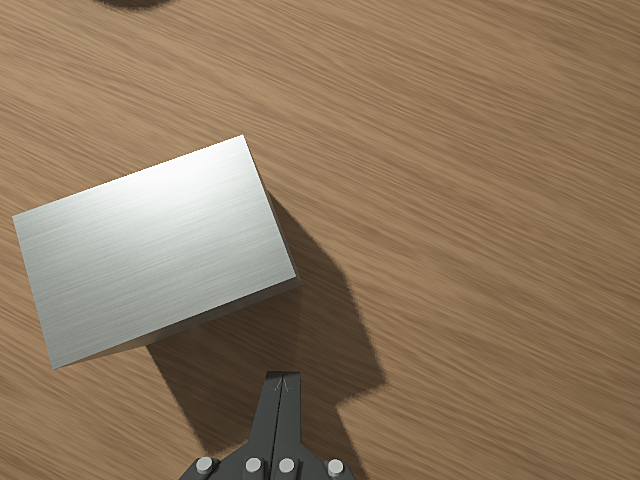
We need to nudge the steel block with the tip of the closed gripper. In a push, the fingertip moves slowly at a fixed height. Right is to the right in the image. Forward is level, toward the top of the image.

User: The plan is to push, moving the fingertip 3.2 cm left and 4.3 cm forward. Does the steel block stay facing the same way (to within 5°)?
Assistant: Yes.

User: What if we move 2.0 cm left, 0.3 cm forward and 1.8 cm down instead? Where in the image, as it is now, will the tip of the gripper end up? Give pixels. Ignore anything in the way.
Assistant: (245, 371)

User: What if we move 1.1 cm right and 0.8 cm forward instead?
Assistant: (309, 365)

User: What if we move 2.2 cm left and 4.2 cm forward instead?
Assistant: (235, 287)
